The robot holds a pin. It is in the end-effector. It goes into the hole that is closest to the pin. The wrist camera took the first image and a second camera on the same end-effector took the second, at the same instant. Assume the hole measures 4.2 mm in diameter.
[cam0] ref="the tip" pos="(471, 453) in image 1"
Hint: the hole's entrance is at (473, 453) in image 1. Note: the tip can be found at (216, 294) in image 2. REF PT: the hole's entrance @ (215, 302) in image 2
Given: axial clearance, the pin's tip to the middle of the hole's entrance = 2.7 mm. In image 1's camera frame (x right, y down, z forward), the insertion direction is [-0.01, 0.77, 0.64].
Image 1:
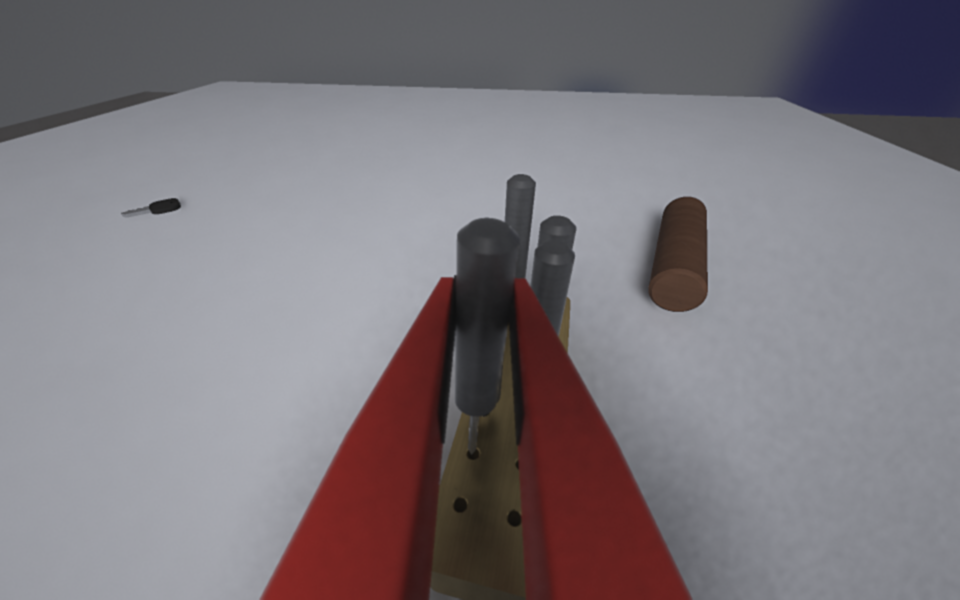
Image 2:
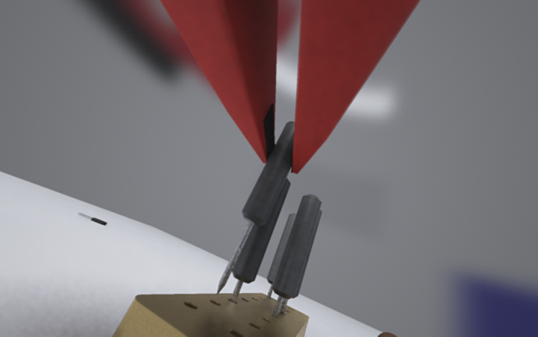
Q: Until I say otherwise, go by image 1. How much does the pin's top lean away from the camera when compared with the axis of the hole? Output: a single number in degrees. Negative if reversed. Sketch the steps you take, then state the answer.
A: If it were straight, the pin would be seen about 27° from end-on
It's seen about 27° from end-on
Its top leans 27 - 27 = 0°
=> 0

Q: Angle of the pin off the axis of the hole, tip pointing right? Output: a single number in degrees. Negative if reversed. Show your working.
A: Tip at (471, 453)
50 mm back along its center line: (479, 349)
If it were straight, that would be at (470, 348)
The difference has a component of 9.3 px right
At about 4.22 px/mm, that's 9.3 / 4.22 = 2.2 mm
Its top leans asin(2.2 / 50) = 3° that way, so its tip points left
=> -3

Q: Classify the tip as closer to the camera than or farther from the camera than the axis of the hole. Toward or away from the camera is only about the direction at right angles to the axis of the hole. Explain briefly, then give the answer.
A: Image 1: tip at (471, 453), hole at (473, 453)
Image 2: tip at (216, 294), hole at (215, 302)
Let g be the gap along the axis, d the offset away from image 1's camera, and s the offset to the right in image 1
s ≈ -0.5 mm
In image 1 it looks -0.2 mm out along the axis: 0.46 g + 0.89 d = -0.2
In image 2 it looks 2.4 mm out along the axis: 0.98 g + 0.2 d - 0.03 s = 2.4
Solving: g = 2.8 mm, d = -1.7 mm
=> Closer
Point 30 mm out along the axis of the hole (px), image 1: (472, 399)
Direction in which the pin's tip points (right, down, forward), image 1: [-0.05, 0.77, 0.64]
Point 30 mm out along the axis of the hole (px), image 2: (249, 225)
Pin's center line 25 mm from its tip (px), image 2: (247, 230)
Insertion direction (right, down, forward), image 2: [-0.37, 0.84, -0.40]
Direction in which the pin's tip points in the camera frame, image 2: [-0.41, 0.83, -0.39]
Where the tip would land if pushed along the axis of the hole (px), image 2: (213, 303)
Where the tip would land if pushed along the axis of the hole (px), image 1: (471, 457)
